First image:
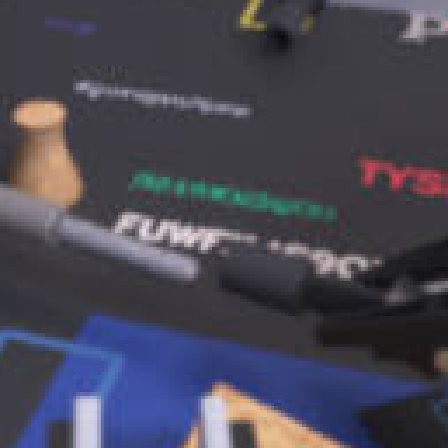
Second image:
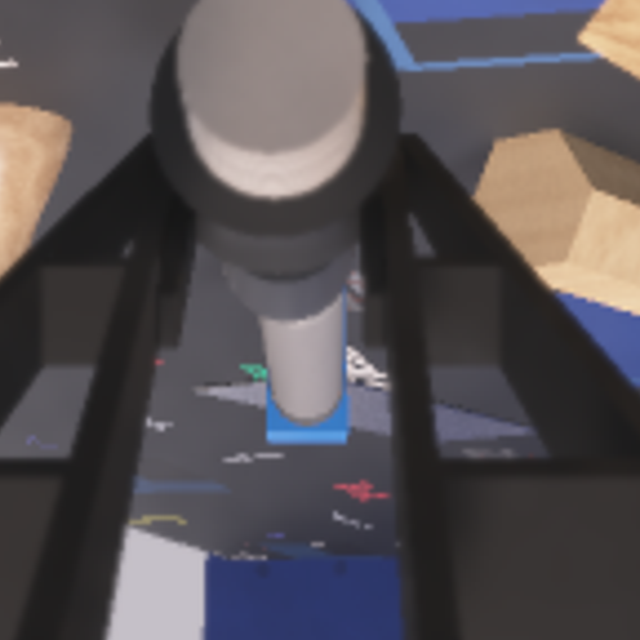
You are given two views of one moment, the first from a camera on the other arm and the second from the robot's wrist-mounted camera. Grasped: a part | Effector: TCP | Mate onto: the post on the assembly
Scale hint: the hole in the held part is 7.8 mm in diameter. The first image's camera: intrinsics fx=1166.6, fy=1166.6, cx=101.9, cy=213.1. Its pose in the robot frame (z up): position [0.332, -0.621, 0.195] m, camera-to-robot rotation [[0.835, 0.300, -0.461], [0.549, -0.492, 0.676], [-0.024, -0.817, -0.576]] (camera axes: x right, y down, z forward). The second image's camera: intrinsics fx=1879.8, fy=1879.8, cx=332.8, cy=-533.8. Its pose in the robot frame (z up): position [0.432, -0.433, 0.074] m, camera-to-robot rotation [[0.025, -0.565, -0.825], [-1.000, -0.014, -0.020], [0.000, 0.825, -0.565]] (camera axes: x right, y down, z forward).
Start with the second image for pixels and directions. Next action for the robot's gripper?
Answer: Move the part 7 mm toward the top of the picture. Then push it straight on.

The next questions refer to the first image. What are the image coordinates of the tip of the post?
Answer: (197, 276)

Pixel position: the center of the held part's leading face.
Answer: (231, 263)

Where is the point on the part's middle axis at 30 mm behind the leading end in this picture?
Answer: (358, 307)

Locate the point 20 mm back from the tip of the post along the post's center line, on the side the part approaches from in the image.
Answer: (276, 304)

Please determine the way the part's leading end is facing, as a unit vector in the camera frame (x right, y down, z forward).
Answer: [-0.85, -0.29, 0.44]

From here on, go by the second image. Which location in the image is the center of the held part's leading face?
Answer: (288, 250)

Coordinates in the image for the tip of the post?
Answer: (293, 197)

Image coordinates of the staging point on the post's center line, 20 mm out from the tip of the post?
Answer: (290, 145)

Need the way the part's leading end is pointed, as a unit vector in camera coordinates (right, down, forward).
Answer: [0.00, 0.57, 0.83]

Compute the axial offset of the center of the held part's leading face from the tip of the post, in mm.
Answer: 8 mm

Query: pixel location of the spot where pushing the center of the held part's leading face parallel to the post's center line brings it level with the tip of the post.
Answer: (290, 269)

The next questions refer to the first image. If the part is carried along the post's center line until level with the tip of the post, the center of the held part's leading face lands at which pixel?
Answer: (198, 252)

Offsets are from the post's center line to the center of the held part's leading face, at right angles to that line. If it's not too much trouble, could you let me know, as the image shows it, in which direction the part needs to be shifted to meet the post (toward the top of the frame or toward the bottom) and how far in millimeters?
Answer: Toward the bottom of the frame, 5 mm

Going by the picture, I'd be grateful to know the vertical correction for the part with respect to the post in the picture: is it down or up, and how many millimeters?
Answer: Down, 5 mm
